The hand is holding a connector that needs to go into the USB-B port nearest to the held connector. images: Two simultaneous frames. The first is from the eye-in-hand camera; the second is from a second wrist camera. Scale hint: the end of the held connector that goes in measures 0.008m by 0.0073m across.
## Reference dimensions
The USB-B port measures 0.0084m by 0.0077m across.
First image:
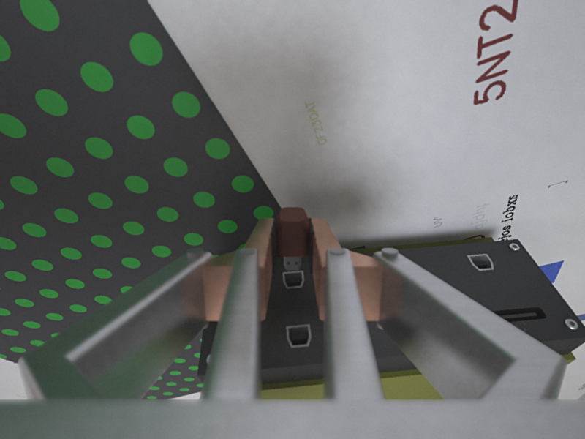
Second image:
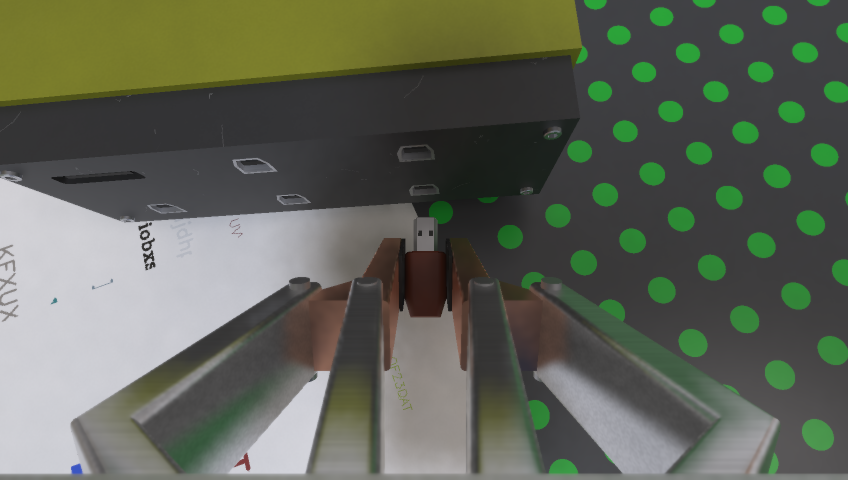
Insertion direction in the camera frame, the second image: [-0.05, -0.97, 0.24]
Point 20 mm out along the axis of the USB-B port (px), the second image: (426, 246)
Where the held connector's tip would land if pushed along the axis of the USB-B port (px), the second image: (424, 191)
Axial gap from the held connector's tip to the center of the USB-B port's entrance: 10.2 mm
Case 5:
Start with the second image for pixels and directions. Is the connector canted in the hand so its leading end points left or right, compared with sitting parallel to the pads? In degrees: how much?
0°
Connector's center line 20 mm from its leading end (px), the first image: (292, 235)
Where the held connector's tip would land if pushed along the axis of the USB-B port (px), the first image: (293, 276)
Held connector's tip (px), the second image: (425, 219)
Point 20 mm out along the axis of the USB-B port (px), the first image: (291, 253)
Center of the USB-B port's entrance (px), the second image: (423, 189)
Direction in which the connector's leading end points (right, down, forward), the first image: [0.00, 0.70, 0.71]
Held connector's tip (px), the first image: (292, 264)
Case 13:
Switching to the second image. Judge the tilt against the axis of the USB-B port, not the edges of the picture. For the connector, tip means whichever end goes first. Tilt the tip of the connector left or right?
Left
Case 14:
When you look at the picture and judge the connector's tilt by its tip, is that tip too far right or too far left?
The tip is too far right.
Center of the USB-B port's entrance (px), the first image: (293, 279)
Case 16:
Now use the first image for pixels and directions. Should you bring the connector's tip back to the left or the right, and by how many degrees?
The right, 3°
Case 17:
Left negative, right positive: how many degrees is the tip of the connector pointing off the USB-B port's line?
-3°
